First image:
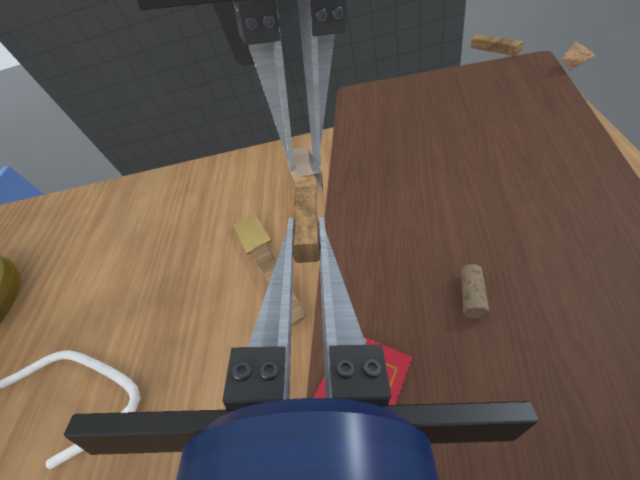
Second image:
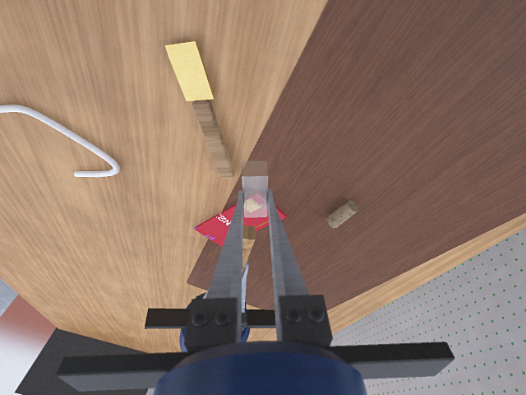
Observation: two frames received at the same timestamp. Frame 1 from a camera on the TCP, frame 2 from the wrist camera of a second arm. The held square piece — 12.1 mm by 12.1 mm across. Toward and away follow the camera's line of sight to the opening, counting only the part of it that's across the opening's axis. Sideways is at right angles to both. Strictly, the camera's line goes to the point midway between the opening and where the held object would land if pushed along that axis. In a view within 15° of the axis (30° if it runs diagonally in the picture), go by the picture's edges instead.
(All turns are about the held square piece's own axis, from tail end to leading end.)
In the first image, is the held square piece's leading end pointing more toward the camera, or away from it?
Away
